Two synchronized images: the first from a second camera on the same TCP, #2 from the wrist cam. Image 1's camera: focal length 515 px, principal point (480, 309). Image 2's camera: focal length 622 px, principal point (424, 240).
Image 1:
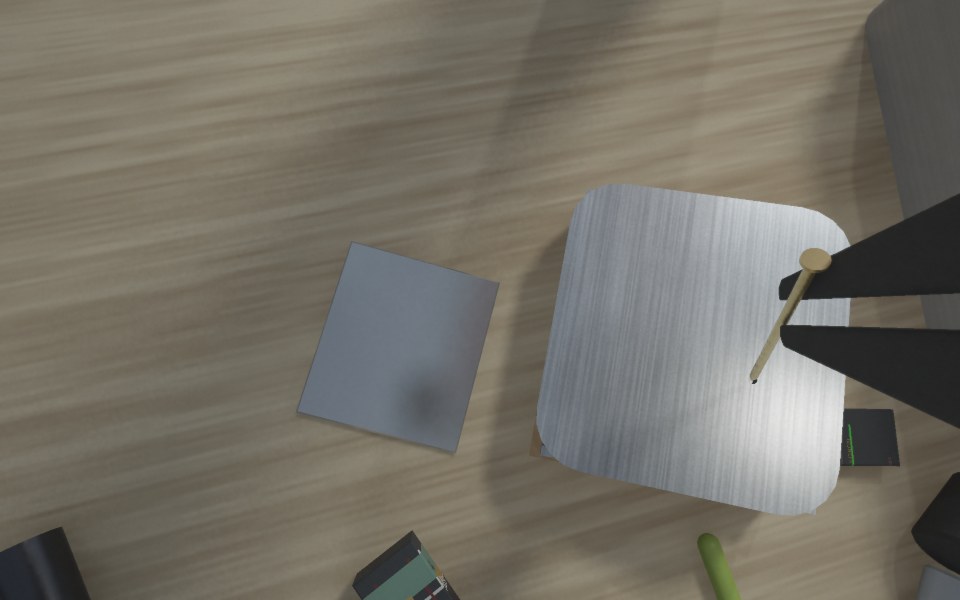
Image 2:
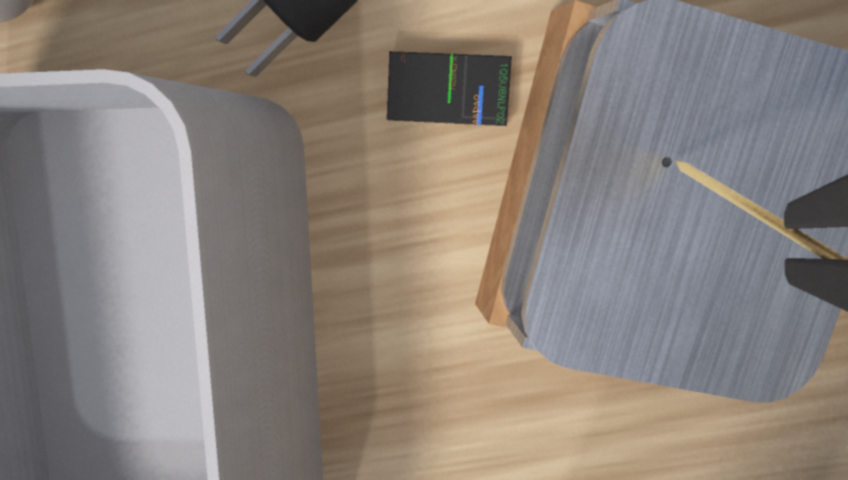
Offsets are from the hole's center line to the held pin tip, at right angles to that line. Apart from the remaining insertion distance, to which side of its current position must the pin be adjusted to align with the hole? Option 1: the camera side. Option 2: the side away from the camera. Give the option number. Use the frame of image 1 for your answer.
2
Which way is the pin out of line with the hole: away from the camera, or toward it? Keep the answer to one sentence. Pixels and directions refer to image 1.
It is out of line toward the camera.
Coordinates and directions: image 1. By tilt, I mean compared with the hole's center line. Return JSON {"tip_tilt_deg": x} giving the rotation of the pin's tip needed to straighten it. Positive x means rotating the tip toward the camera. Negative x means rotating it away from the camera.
{"tip_tilt_deg": 5}
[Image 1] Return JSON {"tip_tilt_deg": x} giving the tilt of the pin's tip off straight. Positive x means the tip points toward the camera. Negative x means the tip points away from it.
{"tip_tilt_deg": -5}
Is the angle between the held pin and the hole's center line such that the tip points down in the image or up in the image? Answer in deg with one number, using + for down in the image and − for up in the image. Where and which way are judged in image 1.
+18
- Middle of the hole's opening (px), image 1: (752, 379)
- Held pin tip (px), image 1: (751, 380)
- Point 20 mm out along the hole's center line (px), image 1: (783, 372)
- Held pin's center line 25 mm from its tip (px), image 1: (770, 344)
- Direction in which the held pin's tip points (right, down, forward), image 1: [0.25, 0.47, 0.84]
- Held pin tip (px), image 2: (675, 161)
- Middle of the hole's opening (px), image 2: (666, 162)
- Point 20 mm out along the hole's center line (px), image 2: (713, 170)
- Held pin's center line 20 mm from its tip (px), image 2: (730, 195)
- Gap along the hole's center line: 2 mm
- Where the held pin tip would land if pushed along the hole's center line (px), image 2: (671, 160)
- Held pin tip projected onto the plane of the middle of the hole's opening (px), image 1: (748, 380)
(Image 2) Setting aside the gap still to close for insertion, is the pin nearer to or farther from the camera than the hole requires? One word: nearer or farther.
farther
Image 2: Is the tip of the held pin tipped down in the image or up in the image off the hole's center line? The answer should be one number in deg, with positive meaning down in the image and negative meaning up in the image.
-15
